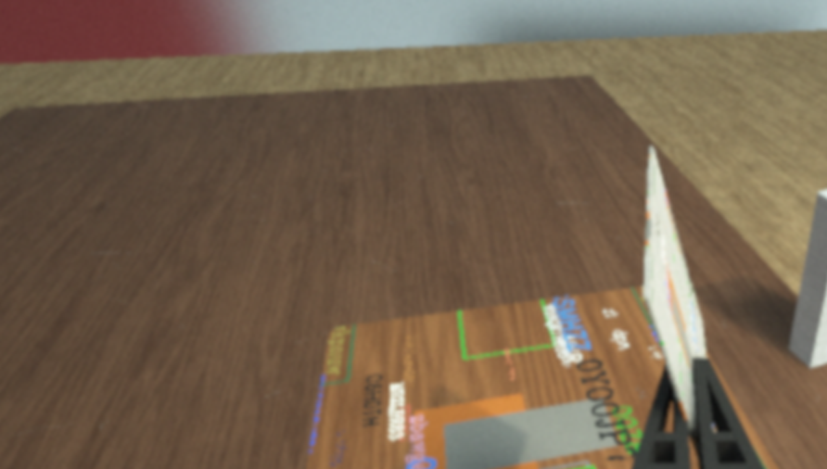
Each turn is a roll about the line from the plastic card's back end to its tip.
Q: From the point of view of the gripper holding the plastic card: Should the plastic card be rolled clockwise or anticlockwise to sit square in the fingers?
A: Clockwise
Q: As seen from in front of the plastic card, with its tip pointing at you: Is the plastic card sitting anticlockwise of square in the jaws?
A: No
